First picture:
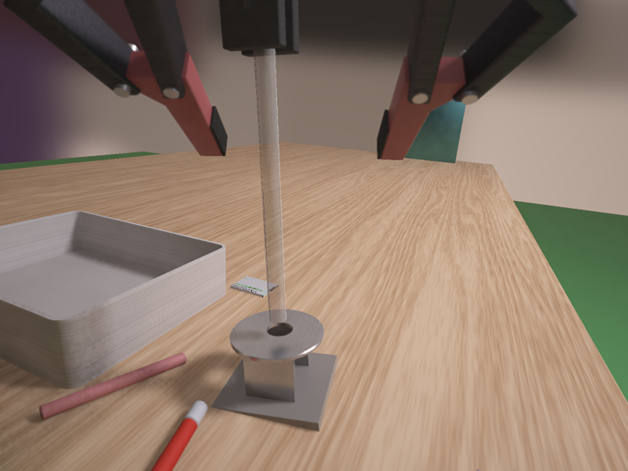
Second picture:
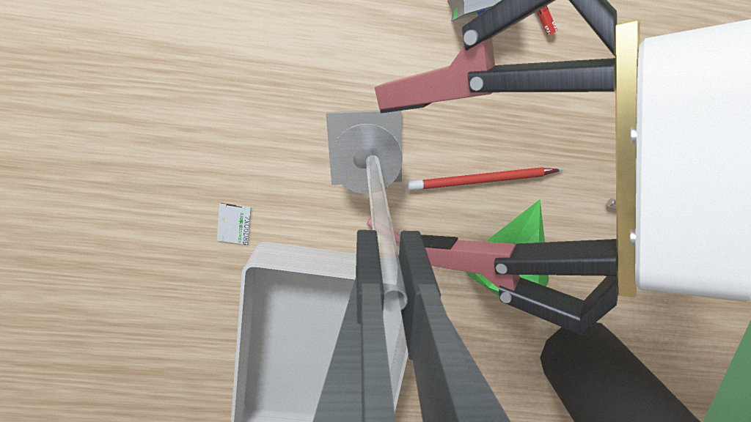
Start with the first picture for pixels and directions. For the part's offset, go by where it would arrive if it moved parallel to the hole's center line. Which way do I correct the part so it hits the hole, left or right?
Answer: right

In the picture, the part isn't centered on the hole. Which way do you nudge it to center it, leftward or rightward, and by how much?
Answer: Rightward, 1 mm

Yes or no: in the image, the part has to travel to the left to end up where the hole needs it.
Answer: No

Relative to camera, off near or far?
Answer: Near
